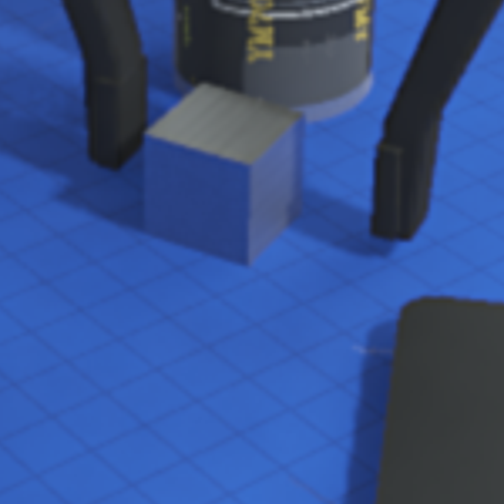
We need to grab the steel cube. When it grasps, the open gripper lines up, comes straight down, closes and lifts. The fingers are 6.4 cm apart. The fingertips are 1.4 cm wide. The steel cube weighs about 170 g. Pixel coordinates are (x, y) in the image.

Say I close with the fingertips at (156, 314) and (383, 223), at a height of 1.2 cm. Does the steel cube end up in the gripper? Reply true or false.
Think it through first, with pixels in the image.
Way in: clear.
Between the pads: nothing. They close 1.0 cm to the side of it.
Answer: false
